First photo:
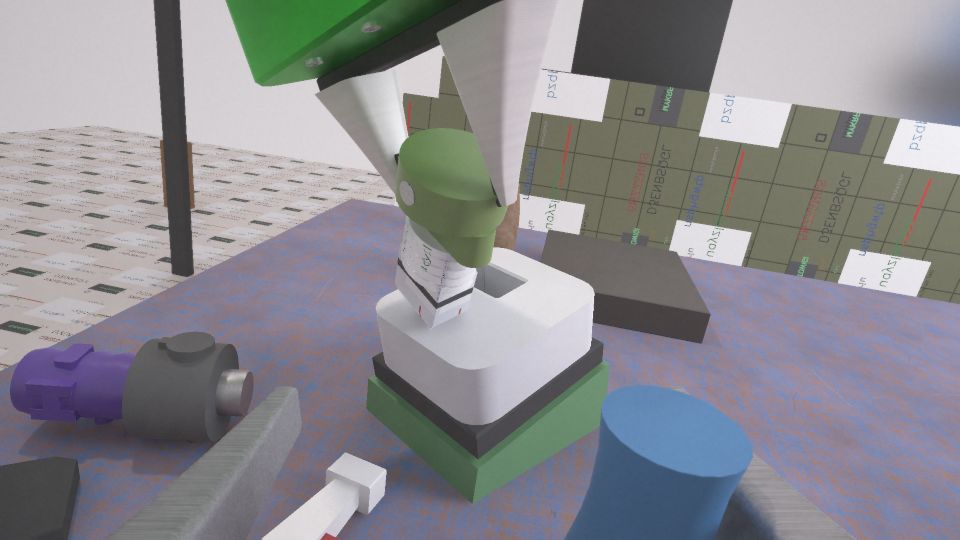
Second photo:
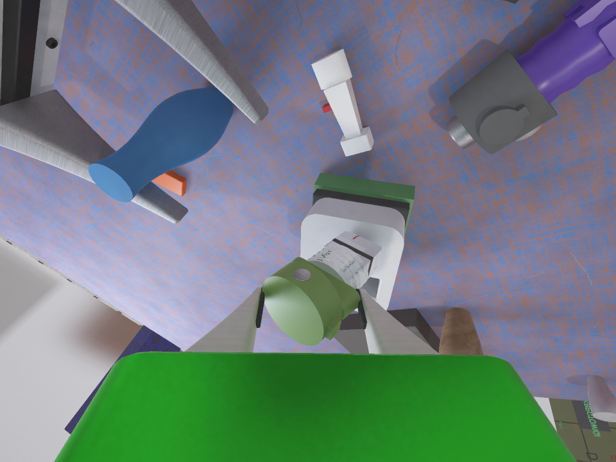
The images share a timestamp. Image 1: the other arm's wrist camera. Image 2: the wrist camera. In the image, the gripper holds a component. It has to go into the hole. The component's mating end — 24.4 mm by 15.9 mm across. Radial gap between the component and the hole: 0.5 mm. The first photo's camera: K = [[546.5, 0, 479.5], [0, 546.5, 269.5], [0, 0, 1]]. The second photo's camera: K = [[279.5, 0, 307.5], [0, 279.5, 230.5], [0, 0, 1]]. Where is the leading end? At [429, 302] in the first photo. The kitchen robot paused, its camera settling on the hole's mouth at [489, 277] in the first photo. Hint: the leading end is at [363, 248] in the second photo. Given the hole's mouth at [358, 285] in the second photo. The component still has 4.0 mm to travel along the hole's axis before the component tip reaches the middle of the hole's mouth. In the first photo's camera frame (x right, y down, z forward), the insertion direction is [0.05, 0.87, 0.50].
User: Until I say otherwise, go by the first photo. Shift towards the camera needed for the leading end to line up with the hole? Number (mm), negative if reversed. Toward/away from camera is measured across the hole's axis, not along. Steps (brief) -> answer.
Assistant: The first photo: leading end at [429, 302], hole at [489, 277]
The second photo: leading end at [363, 248], hole at [358, 285]
Let g be the gap along the axis, d the offset away from the first photo's camera, and s the offset to the right in the first photo
s ≈ -24.5 mm
In the first photo it looks -8.2 mm out along the axis: 0.86 g + 0.51 d + 0.03 s = -8.2
In the second photo it looks -2.5 mm across the axis (right is positive): 0.8 d - 0.6 s = -2.5
Solving: g = 4.1 mm, d = -21.5 mm
So: -21.5
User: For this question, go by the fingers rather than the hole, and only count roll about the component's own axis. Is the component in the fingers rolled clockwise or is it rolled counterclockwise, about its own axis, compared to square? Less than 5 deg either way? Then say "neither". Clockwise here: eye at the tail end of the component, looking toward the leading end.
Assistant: neither
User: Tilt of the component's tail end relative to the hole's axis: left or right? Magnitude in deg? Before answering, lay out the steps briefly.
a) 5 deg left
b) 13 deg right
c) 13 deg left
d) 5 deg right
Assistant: Leading end at [429, 302]
50 mm back along its center line: [451, 198]
If it were straight, that would be at [415, 175]
The difference has a component of 35.2 px right
At about 3.12 px/mm, that's 35.2 / 3.12 = 11.3 mm
Its tail end leans asin(11.3 / 50) = 13° that way, so its leading end points left
So: b
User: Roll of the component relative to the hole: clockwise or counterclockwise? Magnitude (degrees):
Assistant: clockwise, 3 deg
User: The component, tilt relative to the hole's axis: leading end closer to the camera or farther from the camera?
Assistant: farther
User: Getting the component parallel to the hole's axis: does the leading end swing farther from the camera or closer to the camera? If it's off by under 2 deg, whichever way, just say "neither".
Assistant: closer
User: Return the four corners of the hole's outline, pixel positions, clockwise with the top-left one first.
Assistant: [454, 275], [483, 260], [526, 280], [497, 297]
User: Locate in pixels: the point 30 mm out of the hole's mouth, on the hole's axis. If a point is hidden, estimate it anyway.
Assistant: [486, 211]
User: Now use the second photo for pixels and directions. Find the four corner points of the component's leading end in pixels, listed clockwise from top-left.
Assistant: [349, 231], [381, 246], [376, 265], [346, 249]
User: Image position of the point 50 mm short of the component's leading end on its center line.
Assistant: [310, 294]
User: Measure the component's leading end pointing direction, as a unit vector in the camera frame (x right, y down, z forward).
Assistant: [0.63, -0.39, 0.68]
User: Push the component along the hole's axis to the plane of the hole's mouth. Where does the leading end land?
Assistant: [363, 244]
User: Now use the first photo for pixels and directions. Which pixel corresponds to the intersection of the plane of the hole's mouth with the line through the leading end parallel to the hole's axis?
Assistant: [430, 311]
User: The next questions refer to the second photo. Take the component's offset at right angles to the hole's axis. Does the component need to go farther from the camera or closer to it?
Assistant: Farther from the camera, by 32.4 mm.
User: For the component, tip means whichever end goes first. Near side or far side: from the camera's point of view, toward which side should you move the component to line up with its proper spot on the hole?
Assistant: Far side
